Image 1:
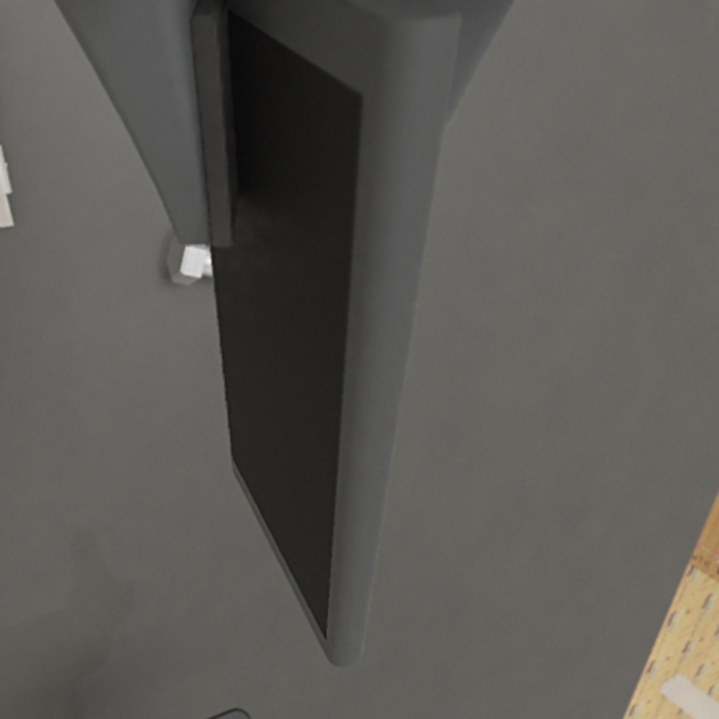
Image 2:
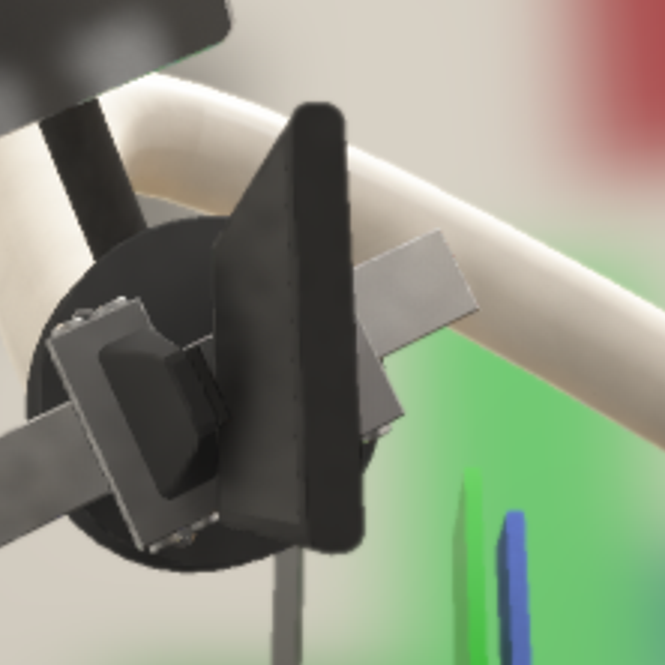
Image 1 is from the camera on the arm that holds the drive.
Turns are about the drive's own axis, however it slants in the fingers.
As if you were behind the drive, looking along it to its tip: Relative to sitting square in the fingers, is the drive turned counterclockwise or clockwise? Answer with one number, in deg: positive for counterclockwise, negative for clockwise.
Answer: 23
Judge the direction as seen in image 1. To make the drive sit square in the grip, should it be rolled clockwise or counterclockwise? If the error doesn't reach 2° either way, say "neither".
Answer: clockwise
